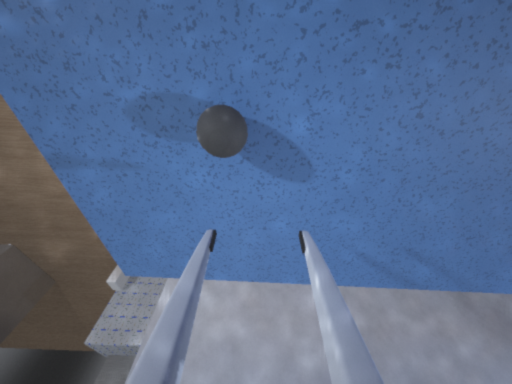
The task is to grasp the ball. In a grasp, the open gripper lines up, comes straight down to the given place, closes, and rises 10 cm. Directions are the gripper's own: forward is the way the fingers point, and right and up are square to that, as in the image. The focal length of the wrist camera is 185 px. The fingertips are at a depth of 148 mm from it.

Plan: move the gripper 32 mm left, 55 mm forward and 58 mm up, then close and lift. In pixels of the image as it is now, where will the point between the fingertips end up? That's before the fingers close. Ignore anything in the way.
[221, 135]

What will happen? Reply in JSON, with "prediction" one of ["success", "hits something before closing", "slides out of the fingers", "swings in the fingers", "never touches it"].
{"prediction": "success"}

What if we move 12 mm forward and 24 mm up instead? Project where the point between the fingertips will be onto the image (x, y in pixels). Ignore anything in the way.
[257, 199]

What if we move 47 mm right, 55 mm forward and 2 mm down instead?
[302, 193]
